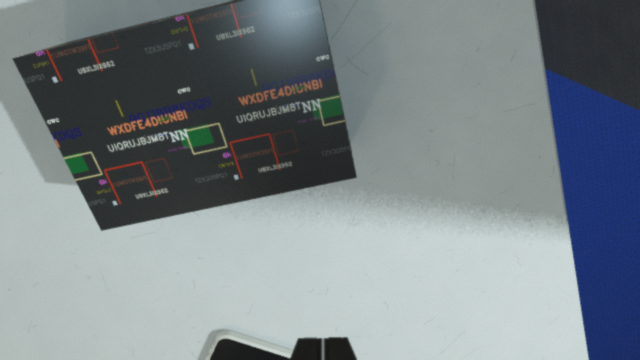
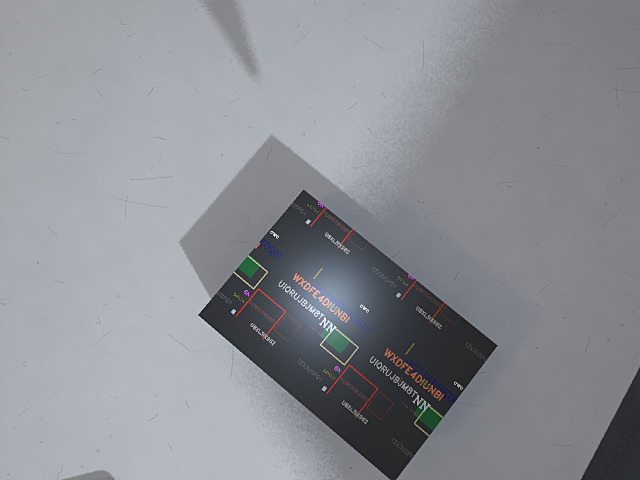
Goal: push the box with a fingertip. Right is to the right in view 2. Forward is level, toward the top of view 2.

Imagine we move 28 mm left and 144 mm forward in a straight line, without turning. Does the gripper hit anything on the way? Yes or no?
No
